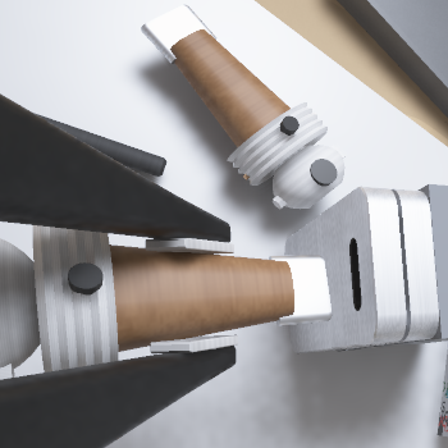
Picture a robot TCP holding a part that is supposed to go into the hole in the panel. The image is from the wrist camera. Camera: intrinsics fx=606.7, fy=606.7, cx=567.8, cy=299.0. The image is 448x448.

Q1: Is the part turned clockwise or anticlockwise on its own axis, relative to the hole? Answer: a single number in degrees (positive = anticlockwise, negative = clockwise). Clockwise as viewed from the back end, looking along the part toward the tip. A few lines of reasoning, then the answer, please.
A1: Across its tip, its midline runs from [321, 257] to [330, 318]
Matched to the hole, that would run from [322, 256] to [328, 319]
So it's rolled about 8° anticlockwise
Final answer: 8

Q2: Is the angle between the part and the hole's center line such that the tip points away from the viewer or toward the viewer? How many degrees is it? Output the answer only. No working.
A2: away, 1°

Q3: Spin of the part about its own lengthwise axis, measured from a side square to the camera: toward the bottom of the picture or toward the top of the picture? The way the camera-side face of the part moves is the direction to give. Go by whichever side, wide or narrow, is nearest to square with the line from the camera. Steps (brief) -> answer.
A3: Across its tip, its midline runs from [321, 257] to [330, 318]
Square to the camera, that would run from [323, 256] to [327, 319]
So it's rolled about 14° toward the top of the picture
Final answer: up

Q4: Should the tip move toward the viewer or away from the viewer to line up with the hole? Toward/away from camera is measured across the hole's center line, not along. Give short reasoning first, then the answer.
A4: Tip at [325, 288], hole at [355, 274]
Gap along the axis ≈ 8.4 mm
Pushed straight in, it lands at [358, 287]
Its miss has a component of 3.1 px toward the viewer
Scale that way ≈ 1.34 px/mm
Offset = 3.1 / 1.34 = 2.3 mm
Final answer: away

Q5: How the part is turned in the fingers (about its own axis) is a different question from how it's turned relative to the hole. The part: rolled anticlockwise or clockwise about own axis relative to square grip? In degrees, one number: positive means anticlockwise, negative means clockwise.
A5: 14

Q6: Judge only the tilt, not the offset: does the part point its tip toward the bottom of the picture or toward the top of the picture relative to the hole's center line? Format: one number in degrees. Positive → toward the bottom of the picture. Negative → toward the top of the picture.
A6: -1

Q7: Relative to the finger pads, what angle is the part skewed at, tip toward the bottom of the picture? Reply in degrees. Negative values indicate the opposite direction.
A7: -1

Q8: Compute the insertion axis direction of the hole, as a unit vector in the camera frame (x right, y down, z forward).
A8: [0.78, -0.04, 0.62]

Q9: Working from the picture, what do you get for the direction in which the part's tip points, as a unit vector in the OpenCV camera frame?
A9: [0.77, -0.06, 0.63]

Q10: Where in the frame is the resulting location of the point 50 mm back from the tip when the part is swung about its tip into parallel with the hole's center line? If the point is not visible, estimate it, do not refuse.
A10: [68, 295]

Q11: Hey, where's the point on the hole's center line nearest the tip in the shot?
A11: [322, 274]
